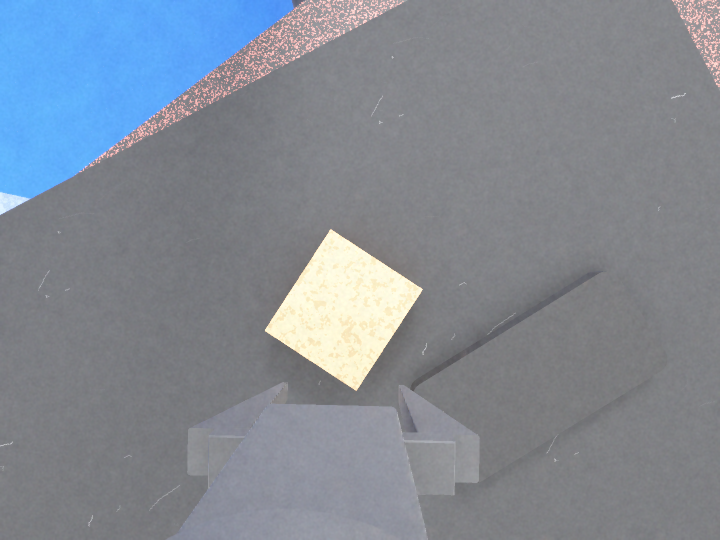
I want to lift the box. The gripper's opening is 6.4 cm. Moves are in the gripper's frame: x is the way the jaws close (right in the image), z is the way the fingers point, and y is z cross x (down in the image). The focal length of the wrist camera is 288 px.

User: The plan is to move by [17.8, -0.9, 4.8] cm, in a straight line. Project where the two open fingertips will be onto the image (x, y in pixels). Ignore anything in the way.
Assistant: [544, 356] and [632, 358]

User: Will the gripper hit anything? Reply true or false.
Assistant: true

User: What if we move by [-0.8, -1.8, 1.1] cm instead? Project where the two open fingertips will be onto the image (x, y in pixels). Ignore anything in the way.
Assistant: [279, 354] and [383, 356]

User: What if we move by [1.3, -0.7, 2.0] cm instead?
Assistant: [316, 367] and [414, 369]
